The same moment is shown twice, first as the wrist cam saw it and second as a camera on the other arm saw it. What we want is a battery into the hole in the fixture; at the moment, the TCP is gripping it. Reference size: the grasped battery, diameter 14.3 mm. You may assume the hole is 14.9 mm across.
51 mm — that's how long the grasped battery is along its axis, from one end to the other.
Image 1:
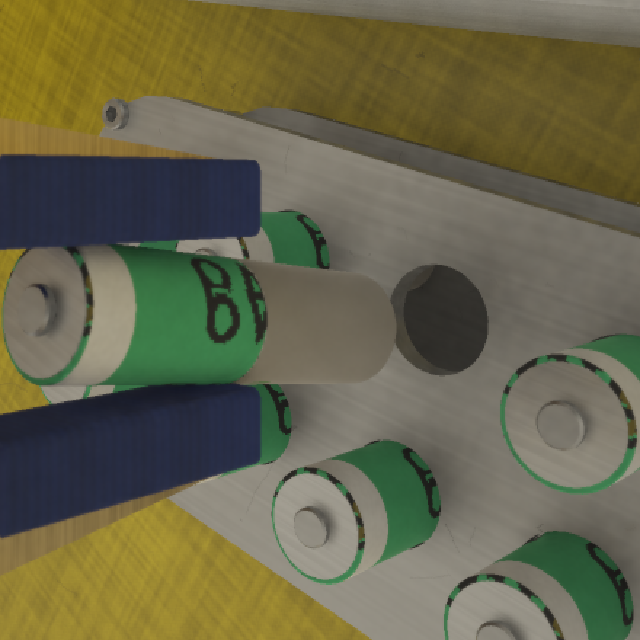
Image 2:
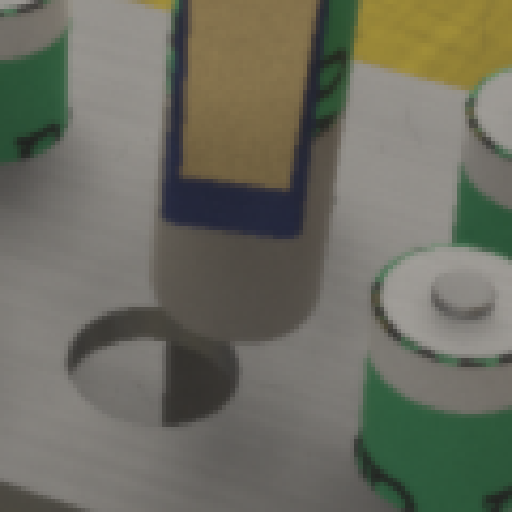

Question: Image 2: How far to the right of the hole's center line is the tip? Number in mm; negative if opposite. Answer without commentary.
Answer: 6.4
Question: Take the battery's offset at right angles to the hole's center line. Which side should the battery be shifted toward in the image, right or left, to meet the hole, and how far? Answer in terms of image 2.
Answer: Left, 6.4 mm
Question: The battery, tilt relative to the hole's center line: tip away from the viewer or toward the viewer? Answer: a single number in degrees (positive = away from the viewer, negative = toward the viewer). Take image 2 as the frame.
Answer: 7.5
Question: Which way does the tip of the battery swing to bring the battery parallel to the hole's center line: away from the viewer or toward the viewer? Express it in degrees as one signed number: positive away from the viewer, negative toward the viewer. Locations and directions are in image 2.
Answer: -7.5
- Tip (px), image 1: [351, 327]
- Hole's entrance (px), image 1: [436, 319]
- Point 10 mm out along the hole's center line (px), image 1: [396, 327]
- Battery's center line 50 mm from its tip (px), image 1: [42, 310]
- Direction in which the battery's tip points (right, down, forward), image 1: [0.71, 0.13, 0.69]
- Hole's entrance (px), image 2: [152, 365]
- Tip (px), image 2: [234, 280]
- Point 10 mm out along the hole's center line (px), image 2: [156, 282]
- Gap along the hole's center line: 10.6 mm
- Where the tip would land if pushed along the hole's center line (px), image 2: [229, 369]
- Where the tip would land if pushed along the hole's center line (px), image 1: [394, 319]
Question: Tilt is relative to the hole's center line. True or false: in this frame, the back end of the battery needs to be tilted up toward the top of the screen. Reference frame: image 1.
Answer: False
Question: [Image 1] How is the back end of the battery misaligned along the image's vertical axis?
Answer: Tilted up
